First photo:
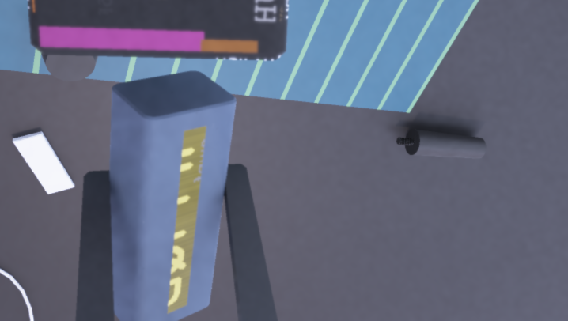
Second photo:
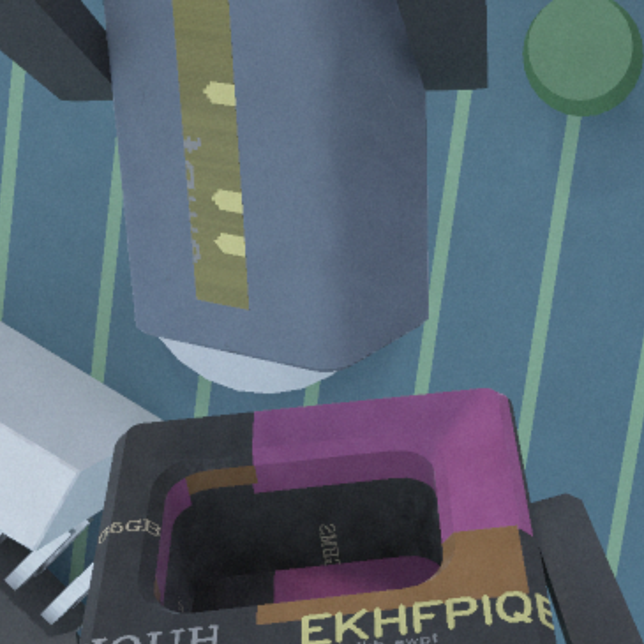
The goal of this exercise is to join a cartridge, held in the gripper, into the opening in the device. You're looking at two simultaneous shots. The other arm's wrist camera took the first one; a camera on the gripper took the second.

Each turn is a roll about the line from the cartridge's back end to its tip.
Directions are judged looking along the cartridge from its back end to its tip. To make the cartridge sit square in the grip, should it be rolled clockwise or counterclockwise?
Counterclockwise
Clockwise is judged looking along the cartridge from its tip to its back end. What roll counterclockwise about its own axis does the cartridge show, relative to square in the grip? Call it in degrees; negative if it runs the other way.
26
